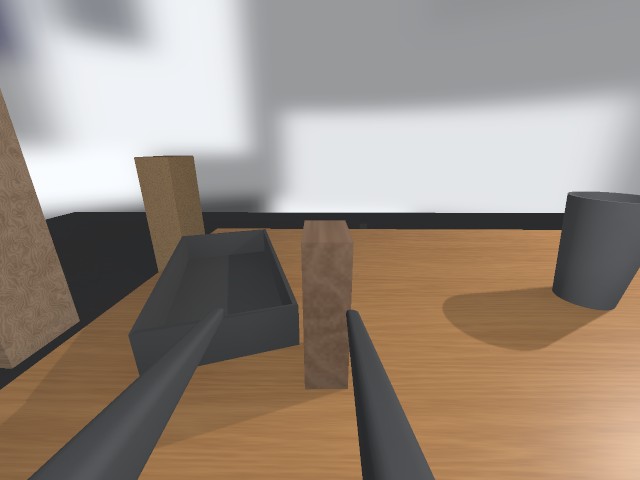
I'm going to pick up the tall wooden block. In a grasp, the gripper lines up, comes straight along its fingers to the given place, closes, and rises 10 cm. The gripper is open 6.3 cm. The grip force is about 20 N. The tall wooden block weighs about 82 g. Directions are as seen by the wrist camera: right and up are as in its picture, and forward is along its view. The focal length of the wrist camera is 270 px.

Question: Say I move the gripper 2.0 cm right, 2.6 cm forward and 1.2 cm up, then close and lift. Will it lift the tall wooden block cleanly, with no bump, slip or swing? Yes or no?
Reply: Yes
